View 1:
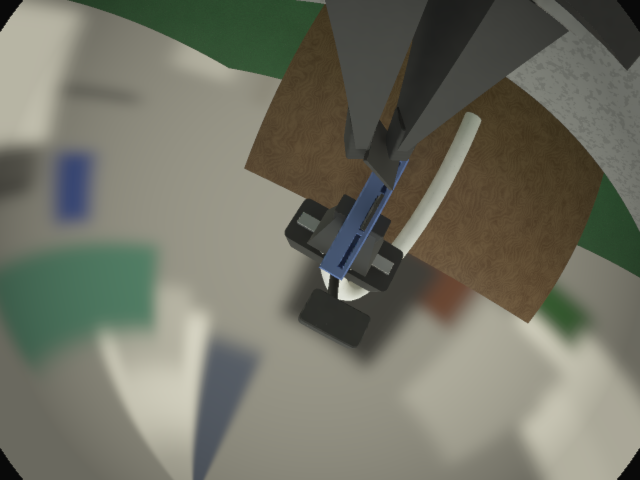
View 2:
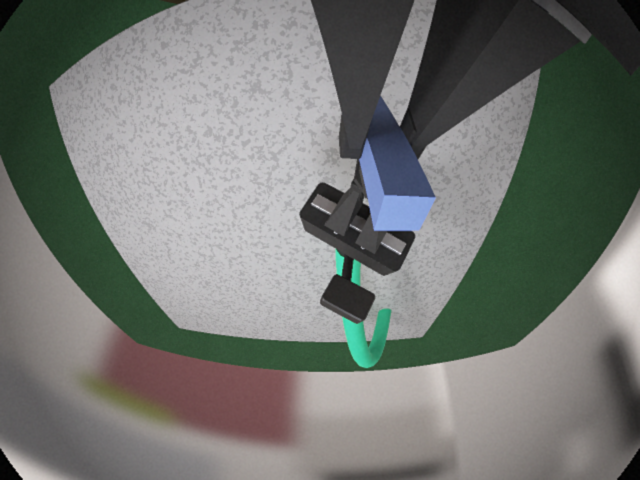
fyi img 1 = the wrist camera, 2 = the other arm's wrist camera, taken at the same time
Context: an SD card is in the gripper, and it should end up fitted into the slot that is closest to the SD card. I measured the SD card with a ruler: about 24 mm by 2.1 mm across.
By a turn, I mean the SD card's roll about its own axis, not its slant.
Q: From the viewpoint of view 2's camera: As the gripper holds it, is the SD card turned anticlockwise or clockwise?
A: anticlockwise
